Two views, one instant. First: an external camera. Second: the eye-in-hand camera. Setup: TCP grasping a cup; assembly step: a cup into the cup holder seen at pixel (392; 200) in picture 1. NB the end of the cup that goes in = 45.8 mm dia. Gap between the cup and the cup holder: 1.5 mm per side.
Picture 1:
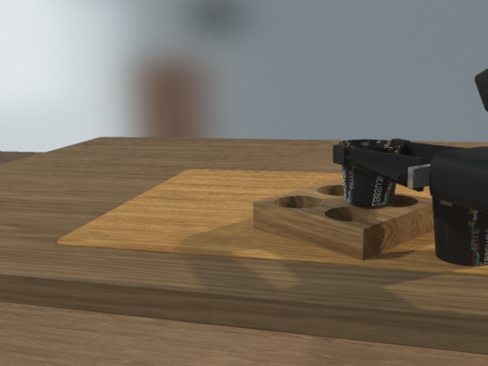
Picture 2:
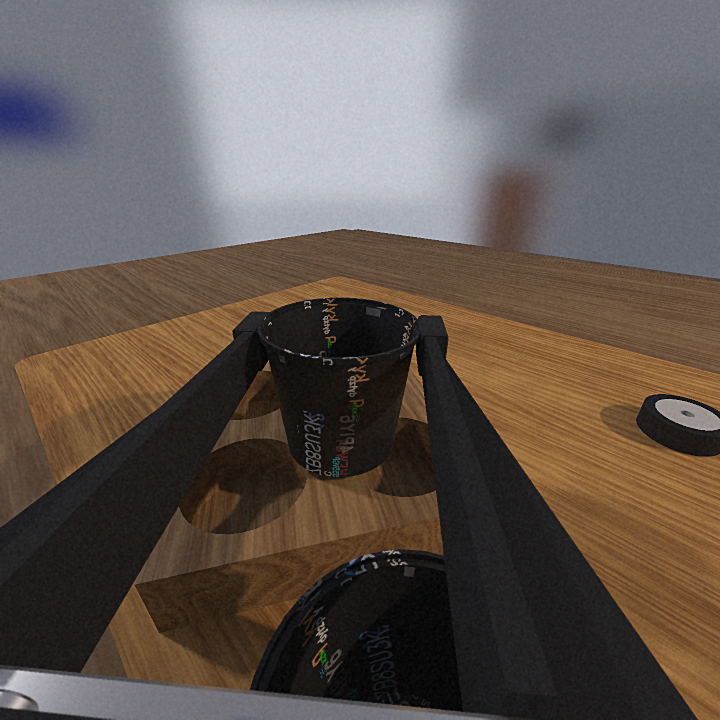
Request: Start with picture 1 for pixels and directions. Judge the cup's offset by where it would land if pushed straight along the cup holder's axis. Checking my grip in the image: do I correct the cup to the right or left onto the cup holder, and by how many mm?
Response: Right, 22.2 mm
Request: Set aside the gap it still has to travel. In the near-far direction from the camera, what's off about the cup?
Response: It's too near the camera.
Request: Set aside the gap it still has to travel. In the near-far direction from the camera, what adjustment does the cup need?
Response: Move it farther from the camera.
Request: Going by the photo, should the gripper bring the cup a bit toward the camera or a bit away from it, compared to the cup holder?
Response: A bit away from the camera, 13.3 mm.
